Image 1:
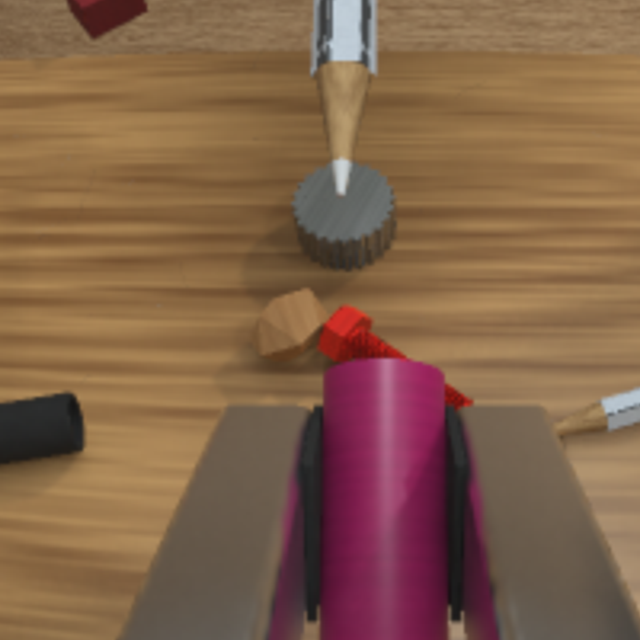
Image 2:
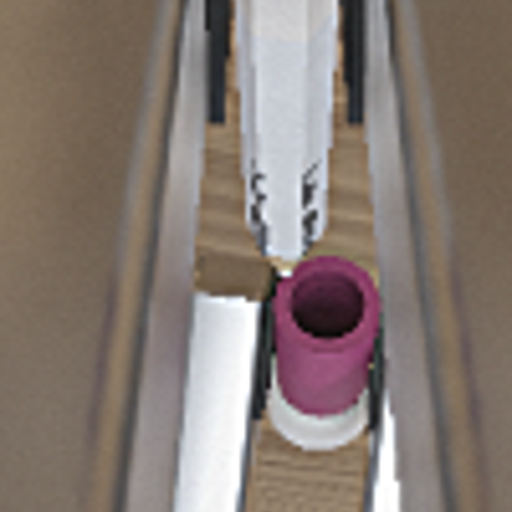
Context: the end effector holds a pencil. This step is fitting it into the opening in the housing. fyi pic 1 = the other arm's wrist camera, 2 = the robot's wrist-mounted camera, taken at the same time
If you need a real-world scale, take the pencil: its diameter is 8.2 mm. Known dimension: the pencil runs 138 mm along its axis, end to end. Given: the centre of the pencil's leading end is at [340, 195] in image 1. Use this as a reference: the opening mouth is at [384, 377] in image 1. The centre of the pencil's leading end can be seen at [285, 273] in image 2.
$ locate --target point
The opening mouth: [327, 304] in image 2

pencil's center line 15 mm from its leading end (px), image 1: [343, 88]
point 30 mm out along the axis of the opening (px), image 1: [384, 144]
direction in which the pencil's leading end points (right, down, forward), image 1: [0.00, 0.91, -0.41]
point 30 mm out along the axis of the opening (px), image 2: [333, 229]
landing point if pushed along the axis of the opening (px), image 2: [285, 322]
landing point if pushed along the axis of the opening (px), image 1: [337, 368]
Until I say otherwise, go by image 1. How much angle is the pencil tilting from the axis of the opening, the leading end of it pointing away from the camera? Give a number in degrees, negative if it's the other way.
0
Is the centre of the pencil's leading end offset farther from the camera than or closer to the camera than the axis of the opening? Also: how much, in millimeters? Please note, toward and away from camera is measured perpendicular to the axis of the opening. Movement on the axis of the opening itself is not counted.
3.0 mm closer
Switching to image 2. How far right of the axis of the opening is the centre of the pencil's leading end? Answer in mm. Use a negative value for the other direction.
-5.3
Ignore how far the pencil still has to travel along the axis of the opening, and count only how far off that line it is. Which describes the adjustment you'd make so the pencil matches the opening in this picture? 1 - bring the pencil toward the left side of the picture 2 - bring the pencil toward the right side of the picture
2
